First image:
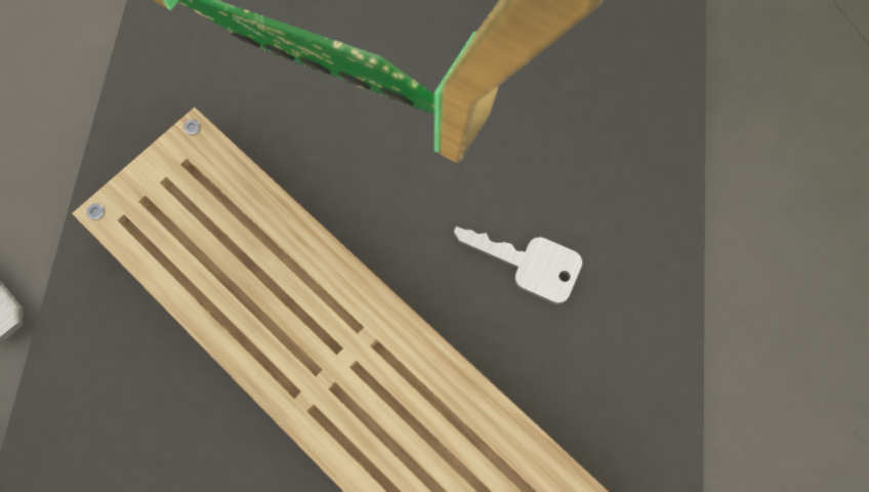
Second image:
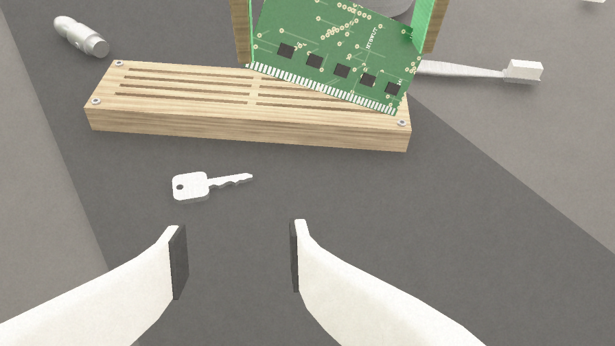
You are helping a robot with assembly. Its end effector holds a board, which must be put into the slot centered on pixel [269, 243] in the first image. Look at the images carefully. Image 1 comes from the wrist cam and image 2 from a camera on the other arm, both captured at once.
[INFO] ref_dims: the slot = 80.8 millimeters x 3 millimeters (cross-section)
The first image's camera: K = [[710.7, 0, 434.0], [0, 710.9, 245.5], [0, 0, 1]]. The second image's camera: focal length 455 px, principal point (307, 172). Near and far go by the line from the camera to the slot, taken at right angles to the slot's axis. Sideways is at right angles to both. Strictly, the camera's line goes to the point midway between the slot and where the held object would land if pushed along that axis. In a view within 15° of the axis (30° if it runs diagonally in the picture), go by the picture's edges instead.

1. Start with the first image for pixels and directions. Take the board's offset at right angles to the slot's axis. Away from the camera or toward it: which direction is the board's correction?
Toward the camera.

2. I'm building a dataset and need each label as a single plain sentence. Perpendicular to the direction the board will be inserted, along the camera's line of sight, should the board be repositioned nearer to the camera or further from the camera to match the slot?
It should be repositioned nearer to the camera.

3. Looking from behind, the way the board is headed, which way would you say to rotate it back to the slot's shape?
Clockwise.

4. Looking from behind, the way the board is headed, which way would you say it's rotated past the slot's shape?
Counterclockwise.

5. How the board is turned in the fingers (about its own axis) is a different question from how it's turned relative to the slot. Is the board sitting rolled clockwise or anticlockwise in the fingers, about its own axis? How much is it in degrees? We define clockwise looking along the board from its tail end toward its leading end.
Anticlockwise, 4°

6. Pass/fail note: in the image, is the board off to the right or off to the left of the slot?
Off to the right

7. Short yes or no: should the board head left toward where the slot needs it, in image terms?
Yes

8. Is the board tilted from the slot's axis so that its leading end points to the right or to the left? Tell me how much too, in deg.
Right, 29°

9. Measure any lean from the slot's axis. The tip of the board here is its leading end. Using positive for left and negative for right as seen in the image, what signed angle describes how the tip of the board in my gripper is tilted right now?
-29°
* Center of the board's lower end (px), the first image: (357, 83)
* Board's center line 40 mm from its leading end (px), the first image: (250, 16)
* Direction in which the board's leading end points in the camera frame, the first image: [0.49, 0.17, 0.86]
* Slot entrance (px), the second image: (322, 108)
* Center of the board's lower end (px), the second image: (323, 93)
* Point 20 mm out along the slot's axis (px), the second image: (324, 80)
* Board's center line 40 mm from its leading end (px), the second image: (357, 8)
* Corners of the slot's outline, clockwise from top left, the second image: (257, 102), (388, 111), (388, 114), (256, 105)
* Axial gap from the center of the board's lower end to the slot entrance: 43.4 mm
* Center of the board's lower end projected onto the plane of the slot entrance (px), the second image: (318, 158)
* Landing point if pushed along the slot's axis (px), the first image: (370, 150)
